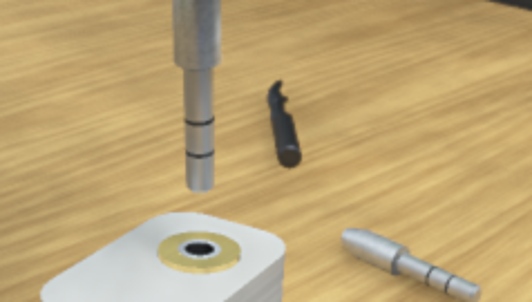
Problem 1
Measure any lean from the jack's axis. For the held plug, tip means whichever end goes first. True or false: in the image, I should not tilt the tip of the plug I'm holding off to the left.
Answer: False
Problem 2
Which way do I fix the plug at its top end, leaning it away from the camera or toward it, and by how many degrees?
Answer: Away from the camera, 5°
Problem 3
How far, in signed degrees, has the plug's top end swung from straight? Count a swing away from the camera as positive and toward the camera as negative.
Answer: -5°
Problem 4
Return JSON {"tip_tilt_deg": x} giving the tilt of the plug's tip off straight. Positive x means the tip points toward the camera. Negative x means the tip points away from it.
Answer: {"tip_tilt_deg": -5}
